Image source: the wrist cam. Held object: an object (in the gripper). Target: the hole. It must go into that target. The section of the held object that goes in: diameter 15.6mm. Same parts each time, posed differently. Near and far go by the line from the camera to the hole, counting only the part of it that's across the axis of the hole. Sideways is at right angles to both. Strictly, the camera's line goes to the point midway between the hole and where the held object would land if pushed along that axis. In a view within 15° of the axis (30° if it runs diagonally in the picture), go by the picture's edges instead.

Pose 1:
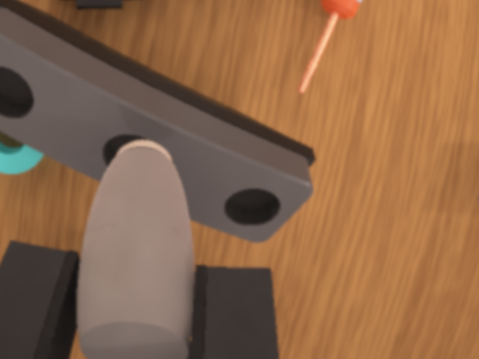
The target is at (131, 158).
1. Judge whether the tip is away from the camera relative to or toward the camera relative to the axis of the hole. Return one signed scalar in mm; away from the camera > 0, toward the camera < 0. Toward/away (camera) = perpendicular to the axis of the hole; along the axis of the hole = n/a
-11.0
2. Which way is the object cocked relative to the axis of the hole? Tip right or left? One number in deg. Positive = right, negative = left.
-4

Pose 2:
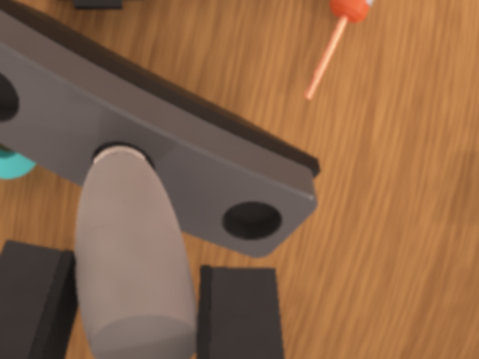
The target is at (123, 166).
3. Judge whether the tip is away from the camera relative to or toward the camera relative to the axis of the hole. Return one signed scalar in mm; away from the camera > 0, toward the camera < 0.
-3.9
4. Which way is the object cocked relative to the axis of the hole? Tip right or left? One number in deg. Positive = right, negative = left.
-12

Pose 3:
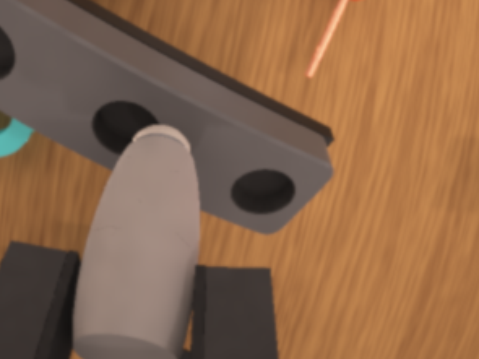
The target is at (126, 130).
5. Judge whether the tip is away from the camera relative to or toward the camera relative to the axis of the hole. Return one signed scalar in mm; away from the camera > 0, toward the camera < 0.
+1.7
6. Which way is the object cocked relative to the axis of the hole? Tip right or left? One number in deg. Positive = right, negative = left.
0

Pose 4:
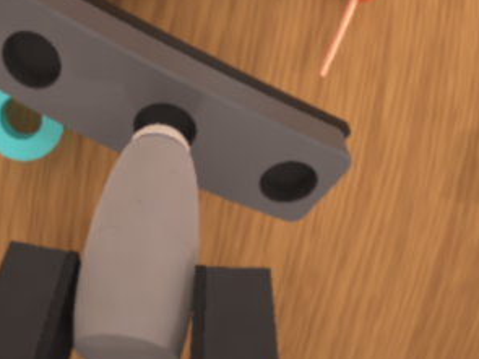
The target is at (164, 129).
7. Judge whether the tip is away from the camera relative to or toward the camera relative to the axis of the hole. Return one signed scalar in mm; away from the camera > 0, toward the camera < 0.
-3.2
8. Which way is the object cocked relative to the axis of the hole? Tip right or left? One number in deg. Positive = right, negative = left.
-1

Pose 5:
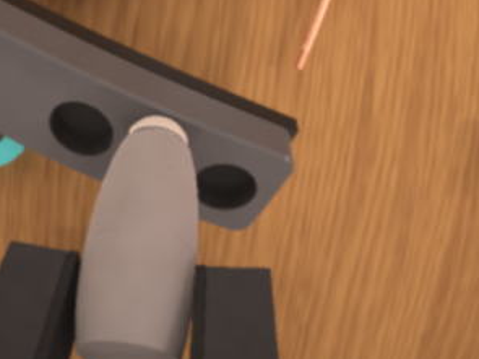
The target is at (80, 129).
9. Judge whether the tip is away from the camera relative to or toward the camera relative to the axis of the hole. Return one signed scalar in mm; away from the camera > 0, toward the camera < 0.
-8.6
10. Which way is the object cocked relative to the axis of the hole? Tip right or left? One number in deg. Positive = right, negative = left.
-4

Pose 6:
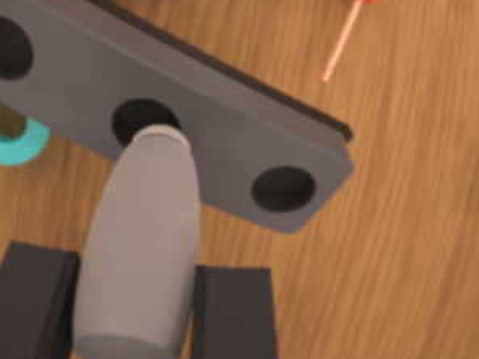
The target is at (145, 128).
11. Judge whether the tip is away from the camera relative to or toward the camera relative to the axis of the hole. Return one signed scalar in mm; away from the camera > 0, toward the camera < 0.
+3.6
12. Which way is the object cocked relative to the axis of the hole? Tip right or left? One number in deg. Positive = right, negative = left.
-1

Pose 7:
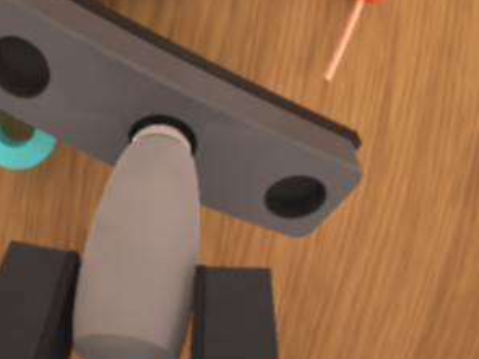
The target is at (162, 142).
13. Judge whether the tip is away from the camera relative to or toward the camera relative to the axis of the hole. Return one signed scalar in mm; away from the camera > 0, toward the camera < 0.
0.0
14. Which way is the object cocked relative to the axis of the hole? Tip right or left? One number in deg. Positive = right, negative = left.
0

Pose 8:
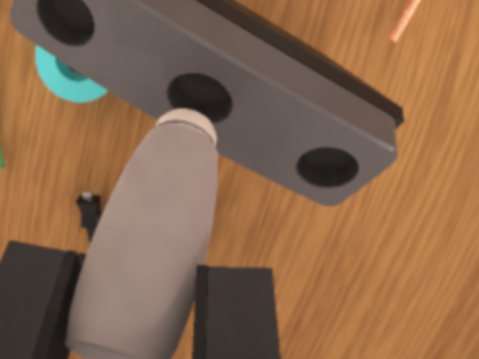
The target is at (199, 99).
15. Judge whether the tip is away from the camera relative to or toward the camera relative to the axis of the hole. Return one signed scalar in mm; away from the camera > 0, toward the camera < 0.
0.0
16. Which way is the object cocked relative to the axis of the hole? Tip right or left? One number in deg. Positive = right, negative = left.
-3
